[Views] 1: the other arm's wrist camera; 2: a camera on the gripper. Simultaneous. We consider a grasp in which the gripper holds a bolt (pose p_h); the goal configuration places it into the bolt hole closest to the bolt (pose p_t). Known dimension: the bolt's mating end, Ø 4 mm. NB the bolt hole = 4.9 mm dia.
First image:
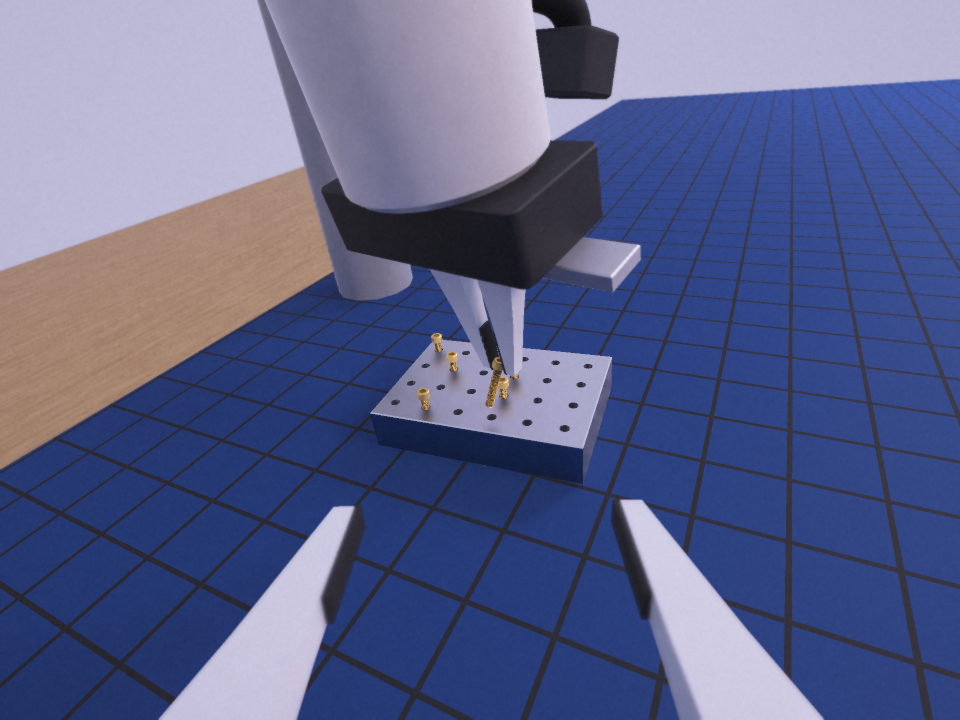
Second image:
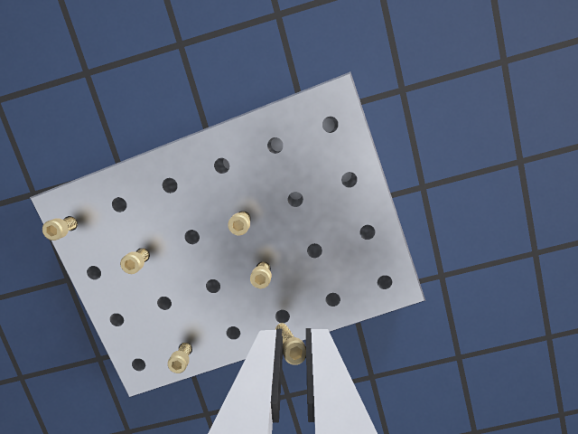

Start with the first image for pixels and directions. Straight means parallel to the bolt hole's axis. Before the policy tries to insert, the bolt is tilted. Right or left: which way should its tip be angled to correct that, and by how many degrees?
Right, 17 degrees
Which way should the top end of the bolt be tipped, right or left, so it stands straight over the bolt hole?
It should be tipped left.
